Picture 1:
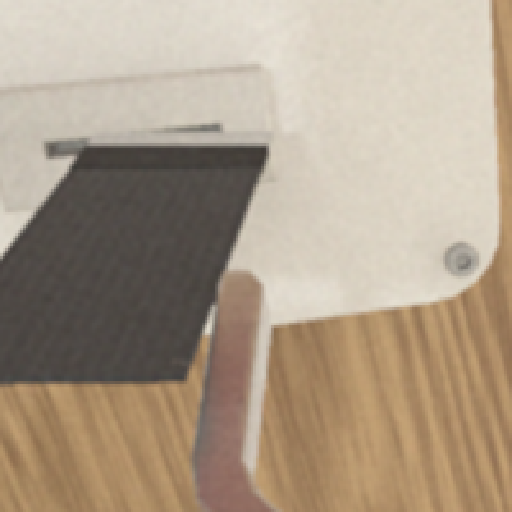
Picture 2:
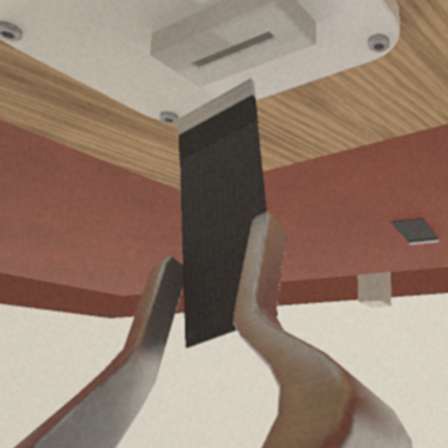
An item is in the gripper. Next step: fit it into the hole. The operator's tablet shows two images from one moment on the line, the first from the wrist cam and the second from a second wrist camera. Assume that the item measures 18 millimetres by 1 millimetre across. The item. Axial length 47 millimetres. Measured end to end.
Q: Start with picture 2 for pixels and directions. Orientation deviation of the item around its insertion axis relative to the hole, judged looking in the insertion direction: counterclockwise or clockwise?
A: clockwise

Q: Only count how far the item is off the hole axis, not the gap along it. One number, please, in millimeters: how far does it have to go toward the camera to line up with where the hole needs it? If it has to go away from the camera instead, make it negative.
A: +4.9 mm

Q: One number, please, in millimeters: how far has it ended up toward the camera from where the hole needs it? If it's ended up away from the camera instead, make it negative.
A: -4.9 mm

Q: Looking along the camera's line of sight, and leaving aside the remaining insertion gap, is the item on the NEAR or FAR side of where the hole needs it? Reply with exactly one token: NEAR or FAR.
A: FAR

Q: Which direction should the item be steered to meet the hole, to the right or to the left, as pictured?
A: It should be steered to the right.

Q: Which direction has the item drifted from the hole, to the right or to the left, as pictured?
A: It has drifted to the left.

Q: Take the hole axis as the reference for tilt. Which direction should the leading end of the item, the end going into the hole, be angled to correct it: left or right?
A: right

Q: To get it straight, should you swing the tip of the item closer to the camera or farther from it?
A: closer

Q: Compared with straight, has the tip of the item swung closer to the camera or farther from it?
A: farther

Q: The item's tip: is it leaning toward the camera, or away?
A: away
